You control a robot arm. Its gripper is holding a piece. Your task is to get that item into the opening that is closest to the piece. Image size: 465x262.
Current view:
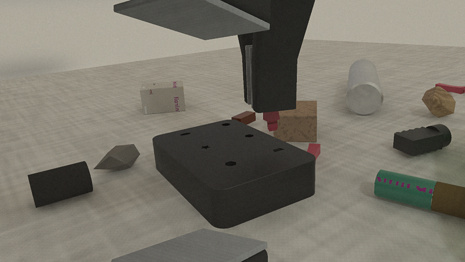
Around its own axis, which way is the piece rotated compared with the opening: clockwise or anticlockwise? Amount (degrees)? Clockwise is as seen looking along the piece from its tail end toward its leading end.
Can't tell exactly from this view: somewhere between 26 degrees clockwise and 20 degrees anticlockwise. I'd look again from closer, or from another side.
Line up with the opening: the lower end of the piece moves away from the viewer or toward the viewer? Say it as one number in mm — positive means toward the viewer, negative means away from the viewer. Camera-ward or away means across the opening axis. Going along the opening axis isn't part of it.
6.4
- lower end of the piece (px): (272, 130)
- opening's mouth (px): (278, 149)
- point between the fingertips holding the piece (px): (268, 104)
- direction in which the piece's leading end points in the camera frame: [0.11, 0.96, 0.24]
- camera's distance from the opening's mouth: 21.0 cm
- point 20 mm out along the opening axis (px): (277, 115)
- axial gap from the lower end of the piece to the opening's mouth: 9.4 mm
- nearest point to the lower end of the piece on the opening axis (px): (277, 134)
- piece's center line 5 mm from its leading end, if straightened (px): (272, 122)
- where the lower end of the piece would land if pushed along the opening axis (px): (272, 145)
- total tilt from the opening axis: 5 degrees
